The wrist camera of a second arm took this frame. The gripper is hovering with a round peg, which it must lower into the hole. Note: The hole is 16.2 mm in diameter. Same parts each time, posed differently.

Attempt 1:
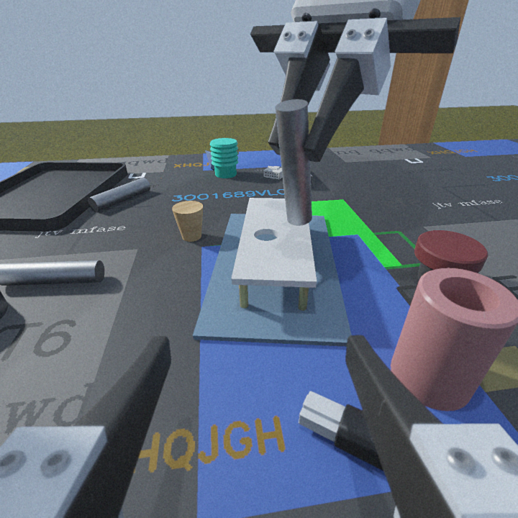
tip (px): [299, 218]

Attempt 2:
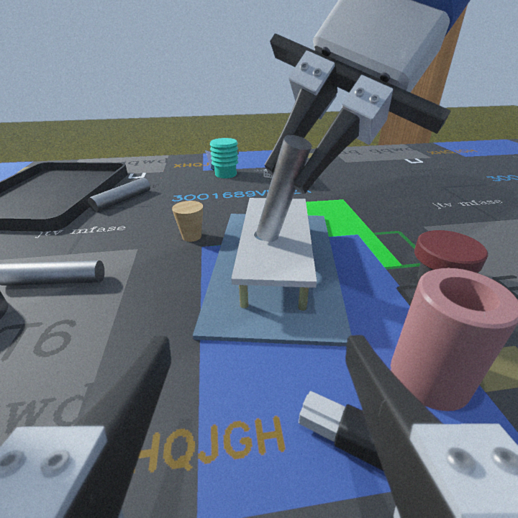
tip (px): [267, 233]

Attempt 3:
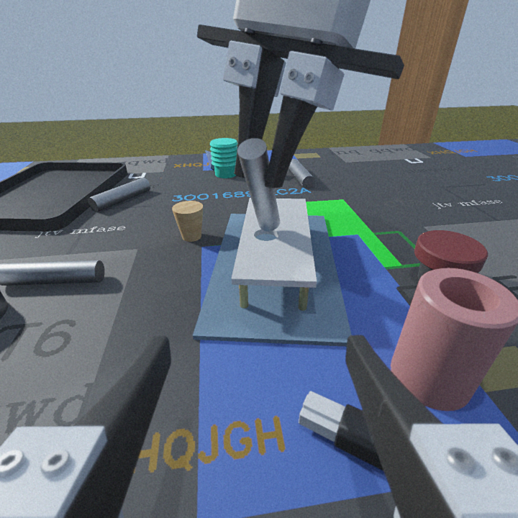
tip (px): [269, 222]

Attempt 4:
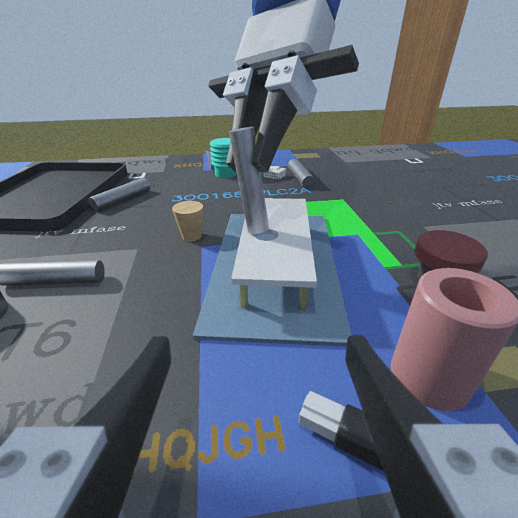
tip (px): [258, 229]

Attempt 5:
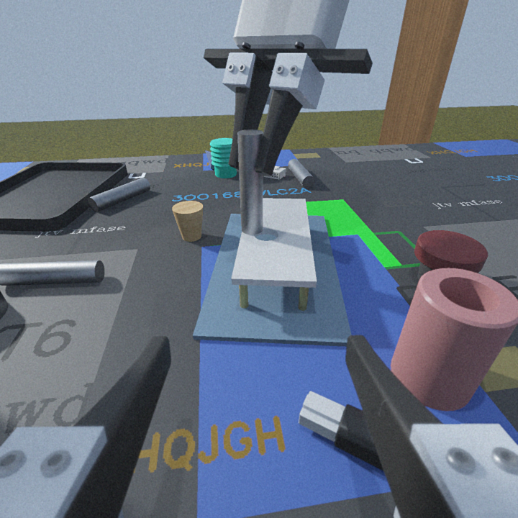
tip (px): [252, 229]

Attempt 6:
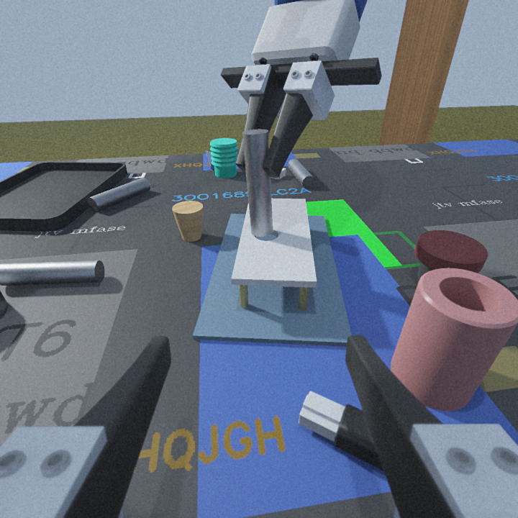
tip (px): [262, 231]

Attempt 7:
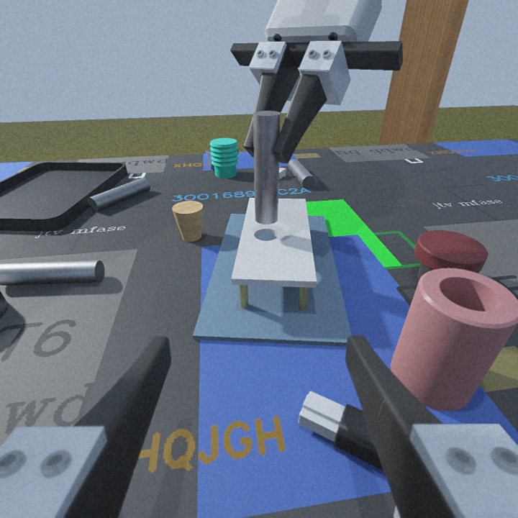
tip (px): [266, 219]

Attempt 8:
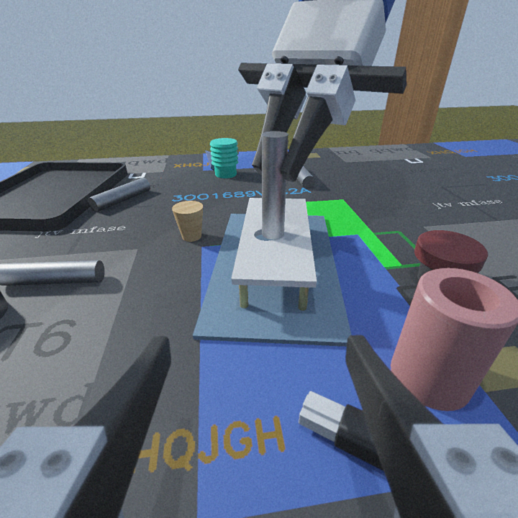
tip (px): [273, 233]
